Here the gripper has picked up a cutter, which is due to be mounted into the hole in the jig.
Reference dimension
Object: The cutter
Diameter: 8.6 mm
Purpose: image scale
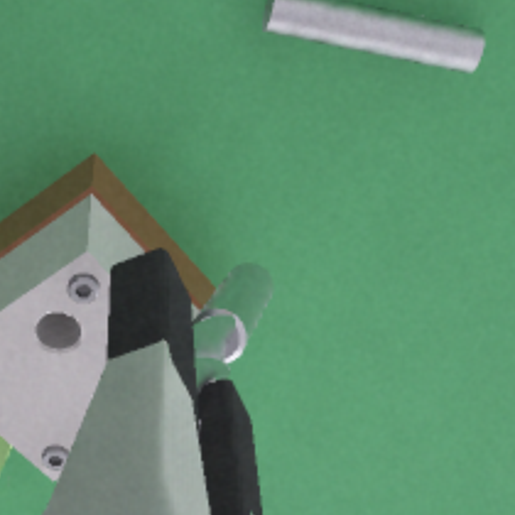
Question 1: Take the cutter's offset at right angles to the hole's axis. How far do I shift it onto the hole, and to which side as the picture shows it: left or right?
35.5 mm to the left
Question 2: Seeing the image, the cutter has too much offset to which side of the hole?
The right
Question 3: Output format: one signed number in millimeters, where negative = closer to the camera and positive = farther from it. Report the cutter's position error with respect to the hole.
-18.5
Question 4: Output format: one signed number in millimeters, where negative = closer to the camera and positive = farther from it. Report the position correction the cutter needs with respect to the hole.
18.5
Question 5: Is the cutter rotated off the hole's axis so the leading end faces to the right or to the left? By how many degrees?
Right, 13°
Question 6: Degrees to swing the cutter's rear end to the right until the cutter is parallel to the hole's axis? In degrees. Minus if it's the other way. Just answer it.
13
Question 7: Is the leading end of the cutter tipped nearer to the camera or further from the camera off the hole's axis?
Further
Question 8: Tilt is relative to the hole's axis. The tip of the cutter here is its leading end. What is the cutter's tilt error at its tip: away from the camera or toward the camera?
The tip is off by 21° away from the camera.
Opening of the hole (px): [58, 333]
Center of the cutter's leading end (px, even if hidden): [249, 285]
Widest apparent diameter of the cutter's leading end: 39 px
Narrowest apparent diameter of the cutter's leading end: 38 px
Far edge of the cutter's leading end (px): [247, 304]
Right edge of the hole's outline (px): [80, 332]
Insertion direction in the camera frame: [0.00, -0.62, 0.78]
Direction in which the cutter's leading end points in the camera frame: [0.23, -0.30, 0.93]
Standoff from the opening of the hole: 11.6 mm
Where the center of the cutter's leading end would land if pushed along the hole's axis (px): [245, 250]
